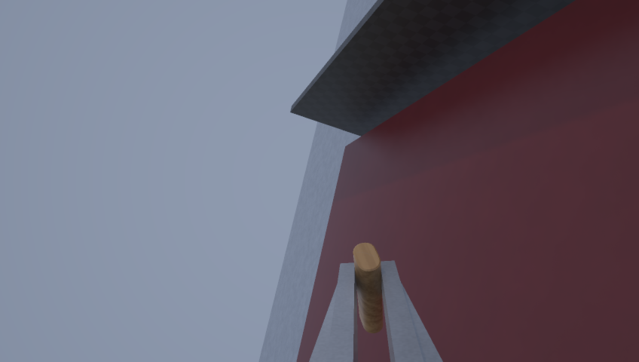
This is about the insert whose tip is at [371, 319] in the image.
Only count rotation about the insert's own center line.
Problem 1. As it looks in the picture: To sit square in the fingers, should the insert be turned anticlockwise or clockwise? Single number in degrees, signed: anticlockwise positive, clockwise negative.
-16

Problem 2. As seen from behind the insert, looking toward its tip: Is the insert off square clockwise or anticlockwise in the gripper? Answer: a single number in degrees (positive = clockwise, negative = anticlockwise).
-16
